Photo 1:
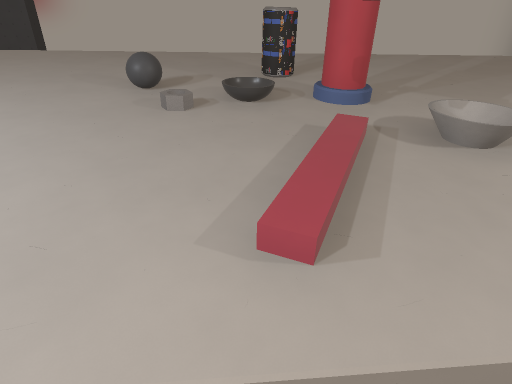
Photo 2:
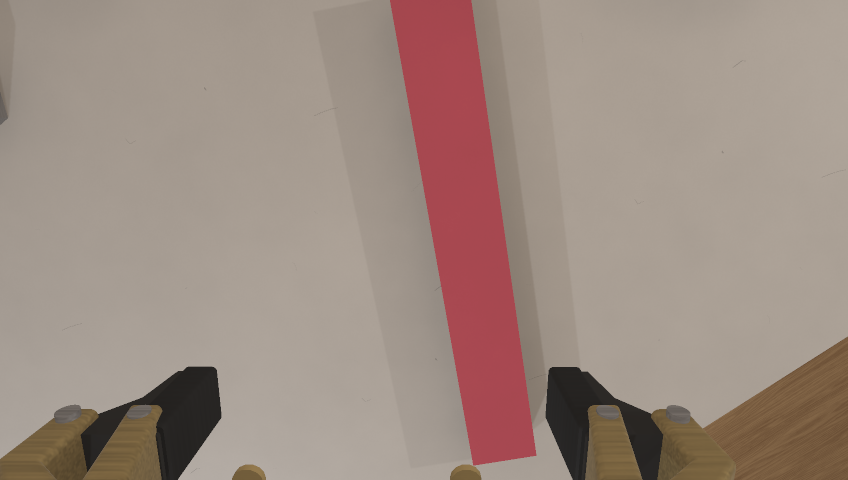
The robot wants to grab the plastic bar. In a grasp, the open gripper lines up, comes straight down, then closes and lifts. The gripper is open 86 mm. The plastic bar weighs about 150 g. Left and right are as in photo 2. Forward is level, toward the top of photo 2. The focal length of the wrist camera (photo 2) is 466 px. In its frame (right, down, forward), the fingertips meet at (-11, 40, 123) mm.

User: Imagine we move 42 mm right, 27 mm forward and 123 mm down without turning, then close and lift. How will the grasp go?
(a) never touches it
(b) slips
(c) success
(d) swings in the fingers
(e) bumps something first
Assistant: c

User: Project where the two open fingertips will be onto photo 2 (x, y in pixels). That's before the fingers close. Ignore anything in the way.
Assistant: (400, 213) and (569, 214)

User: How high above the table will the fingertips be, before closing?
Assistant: 10 mm

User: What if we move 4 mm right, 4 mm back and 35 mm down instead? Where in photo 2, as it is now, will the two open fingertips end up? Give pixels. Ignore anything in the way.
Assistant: (277, 347) and (531, 347)

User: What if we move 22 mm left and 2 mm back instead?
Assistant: (137, 400) and (462, 400)

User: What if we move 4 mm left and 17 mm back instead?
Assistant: (213, 450) and (529, 450)

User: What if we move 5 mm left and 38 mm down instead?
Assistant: (253, 332) and (503, 332)

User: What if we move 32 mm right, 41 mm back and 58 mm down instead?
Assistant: (370, 406) and (582, 406)

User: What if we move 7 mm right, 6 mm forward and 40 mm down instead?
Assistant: (286, 314) and (537, 314)

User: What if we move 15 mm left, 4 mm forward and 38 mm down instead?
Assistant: (221, 321) and (475, 321)

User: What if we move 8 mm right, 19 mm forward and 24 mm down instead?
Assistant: (274, 293) and (556, 294)
